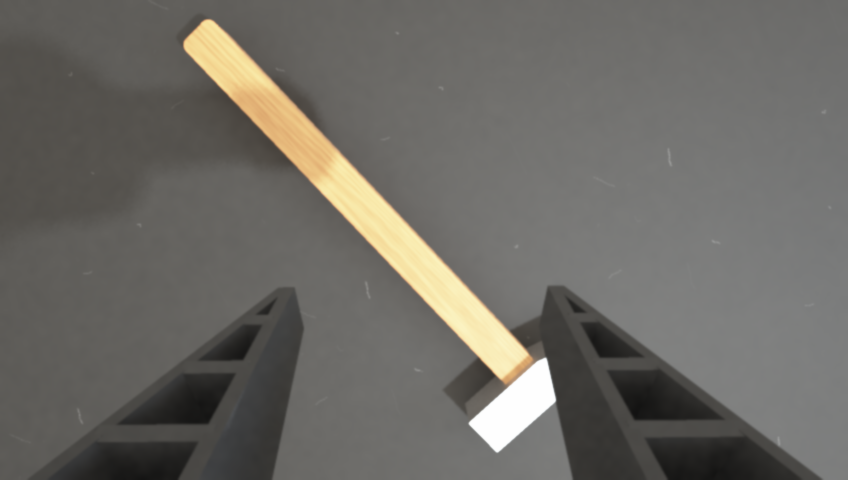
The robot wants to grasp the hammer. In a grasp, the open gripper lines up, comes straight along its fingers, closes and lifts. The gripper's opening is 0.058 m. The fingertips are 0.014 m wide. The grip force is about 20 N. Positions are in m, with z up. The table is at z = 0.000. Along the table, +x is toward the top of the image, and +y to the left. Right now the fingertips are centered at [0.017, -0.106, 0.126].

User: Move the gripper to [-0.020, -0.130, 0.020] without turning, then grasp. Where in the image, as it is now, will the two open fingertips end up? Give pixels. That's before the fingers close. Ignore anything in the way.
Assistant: [412, 327] and [530, 326]

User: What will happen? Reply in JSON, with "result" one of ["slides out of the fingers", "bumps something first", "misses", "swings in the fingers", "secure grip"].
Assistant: {"result": "misses"}

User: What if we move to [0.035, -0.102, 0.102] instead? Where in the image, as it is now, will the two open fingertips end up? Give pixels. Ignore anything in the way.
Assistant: [306, 226] and [506, 225]

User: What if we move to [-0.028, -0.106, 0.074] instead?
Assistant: [342, 392] and [500, 391]
